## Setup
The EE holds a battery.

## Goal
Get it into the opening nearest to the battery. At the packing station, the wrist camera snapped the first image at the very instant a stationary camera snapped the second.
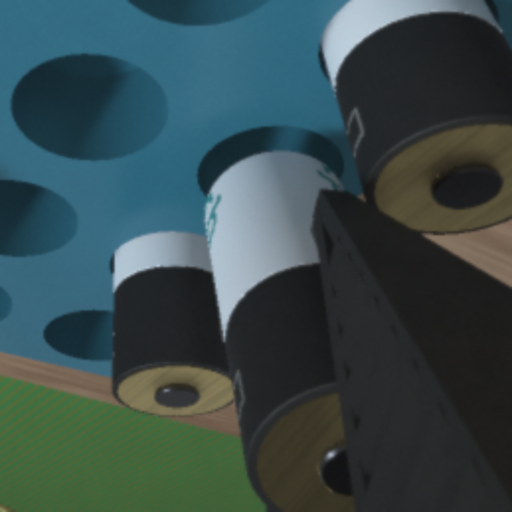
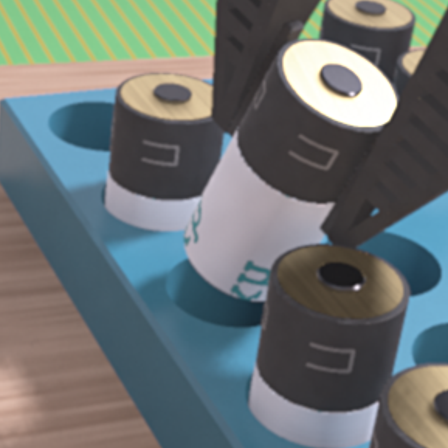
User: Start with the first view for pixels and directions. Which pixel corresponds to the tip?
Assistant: (274, 211)

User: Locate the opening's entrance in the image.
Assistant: (269, 173)

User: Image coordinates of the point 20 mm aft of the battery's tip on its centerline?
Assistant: (299, 287)

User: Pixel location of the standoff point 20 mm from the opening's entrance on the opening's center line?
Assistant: (285, 266)

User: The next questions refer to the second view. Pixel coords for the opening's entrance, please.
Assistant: (230, 288)

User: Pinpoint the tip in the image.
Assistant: (240, 253)

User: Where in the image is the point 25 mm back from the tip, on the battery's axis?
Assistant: (287, 173)

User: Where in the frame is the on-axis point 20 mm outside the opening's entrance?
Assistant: (242, 209)

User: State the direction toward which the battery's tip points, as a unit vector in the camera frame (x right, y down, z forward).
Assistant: [-0.39, 0.71, 0.59]

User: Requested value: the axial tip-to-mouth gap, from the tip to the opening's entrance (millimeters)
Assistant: 9.1 mm

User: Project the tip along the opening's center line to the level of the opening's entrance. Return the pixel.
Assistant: (234, 289)

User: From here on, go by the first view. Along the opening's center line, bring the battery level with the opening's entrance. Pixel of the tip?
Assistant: (268, 171)

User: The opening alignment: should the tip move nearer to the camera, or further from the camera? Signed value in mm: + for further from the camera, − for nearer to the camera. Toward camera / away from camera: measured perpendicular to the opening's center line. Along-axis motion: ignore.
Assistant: 0.9

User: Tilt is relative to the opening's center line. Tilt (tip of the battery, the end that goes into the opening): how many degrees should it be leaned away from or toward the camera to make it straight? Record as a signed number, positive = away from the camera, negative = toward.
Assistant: -19.0°

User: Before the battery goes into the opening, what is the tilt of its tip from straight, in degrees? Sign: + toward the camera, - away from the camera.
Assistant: -19.0°

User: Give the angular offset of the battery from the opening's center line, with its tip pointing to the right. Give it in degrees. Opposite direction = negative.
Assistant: -5.0
